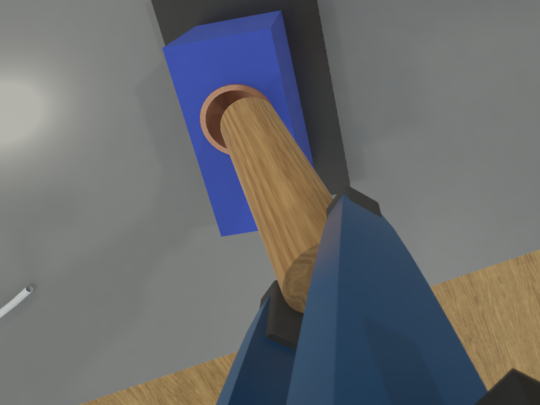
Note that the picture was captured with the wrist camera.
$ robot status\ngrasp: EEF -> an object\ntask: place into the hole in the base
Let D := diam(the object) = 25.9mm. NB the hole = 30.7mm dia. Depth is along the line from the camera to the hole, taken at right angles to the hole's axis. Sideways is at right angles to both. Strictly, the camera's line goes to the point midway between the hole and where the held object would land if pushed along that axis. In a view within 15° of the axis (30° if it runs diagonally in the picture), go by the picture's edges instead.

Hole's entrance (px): (238, 121)
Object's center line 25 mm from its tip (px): (262, 149)
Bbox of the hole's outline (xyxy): [205, 90, 270, 151]
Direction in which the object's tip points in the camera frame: [-0.35, -0.45, 0.82]
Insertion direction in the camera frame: [-0.02, -0.39, 0.92]
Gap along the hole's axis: 12 mm
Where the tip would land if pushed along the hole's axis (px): (253, 115)
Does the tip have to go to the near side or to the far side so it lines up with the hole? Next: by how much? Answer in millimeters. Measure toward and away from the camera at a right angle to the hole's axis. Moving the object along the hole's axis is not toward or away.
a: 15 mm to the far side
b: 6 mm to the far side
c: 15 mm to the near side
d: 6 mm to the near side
b
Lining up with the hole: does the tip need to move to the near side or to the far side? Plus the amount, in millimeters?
6 mm to the far side
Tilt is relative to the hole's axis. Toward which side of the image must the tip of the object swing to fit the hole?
Right
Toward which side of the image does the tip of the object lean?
Left
